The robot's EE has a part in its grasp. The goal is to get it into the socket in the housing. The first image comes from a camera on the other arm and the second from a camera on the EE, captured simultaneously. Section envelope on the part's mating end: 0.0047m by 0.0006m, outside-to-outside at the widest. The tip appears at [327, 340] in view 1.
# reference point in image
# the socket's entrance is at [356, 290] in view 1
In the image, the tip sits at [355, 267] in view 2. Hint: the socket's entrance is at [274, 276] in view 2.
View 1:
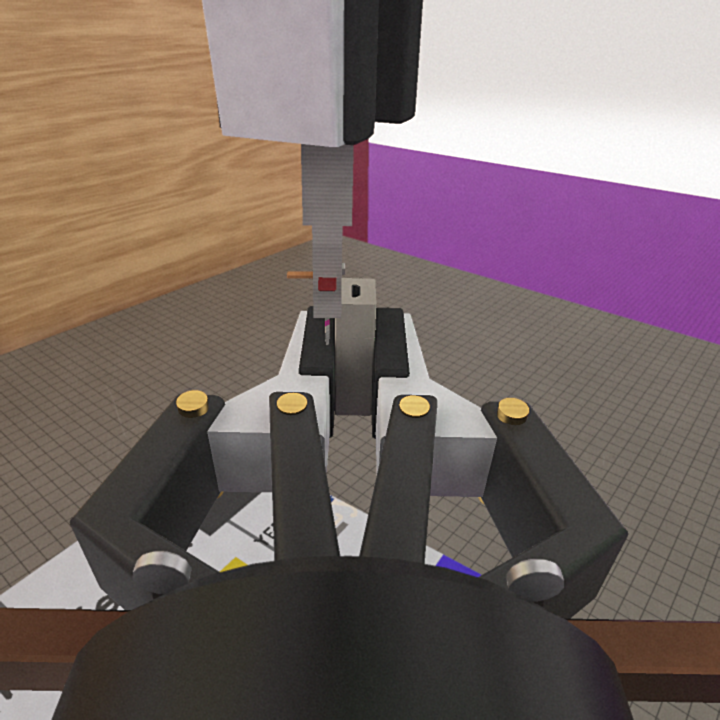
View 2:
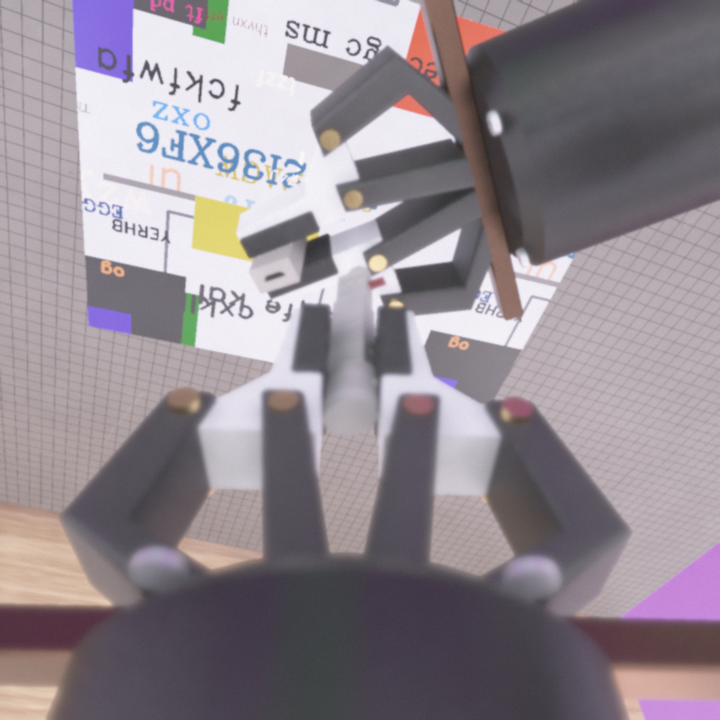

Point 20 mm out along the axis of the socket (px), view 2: [262, 320]
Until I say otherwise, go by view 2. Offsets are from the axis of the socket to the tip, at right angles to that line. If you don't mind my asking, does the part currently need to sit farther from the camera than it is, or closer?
farther
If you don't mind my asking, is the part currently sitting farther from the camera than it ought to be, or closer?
closer
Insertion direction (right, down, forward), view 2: [0.01, -0.61, 0.79]
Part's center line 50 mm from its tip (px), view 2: [350, 401]
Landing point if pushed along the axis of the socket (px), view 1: [327, 346]
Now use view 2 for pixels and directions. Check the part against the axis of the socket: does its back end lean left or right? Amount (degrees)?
0°
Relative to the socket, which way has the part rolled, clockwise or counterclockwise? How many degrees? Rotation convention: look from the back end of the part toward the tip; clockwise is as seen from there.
Counterclockwise, 3°
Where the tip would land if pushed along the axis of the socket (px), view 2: [355, 265]
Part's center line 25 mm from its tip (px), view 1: [327, 168]
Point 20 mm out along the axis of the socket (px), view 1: [358, 177]
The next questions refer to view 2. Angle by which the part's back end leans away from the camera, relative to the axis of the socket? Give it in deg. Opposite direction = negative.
0
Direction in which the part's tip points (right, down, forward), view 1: [-0.03, 0.85, 0.52]
